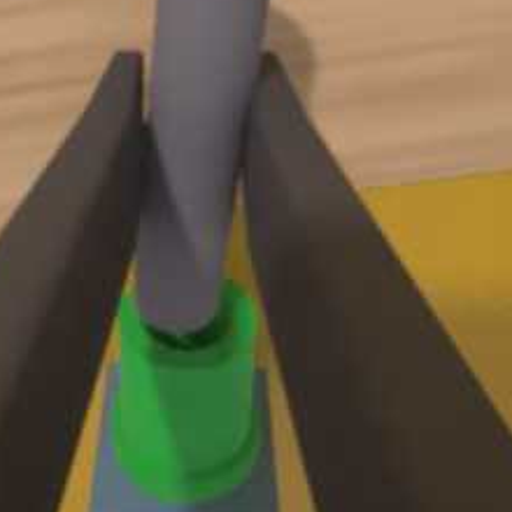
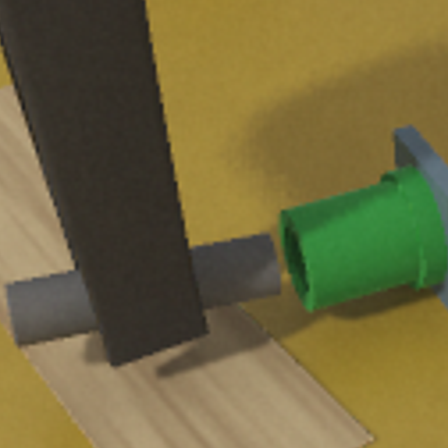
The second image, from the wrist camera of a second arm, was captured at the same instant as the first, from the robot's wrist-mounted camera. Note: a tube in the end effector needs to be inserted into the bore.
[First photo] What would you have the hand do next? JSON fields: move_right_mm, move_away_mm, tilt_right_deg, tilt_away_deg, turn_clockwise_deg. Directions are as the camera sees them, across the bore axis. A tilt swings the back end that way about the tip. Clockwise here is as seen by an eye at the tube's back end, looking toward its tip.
{"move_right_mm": 1.9, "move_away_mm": 2.2, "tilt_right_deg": -5, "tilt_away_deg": 3, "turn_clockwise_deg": 0}
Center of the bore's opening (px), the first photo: [187, 314]
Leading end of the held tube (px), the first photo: [175, 298]
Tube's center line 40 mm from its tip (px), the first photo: [202, 80]
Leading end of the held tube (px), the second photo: [273, 263]
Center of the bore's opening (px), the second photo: [296, 260]
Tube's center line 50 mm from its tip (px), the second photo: [41, 309]
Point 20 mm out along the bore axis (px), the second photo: [207, 286]
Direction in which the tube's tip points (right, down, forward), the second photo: [0.93, -0.20, 0.31]
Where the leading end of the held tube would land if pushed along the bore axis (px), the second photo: [297, 256]
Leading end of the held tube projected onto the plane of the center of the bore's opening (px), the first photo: [175, 324]
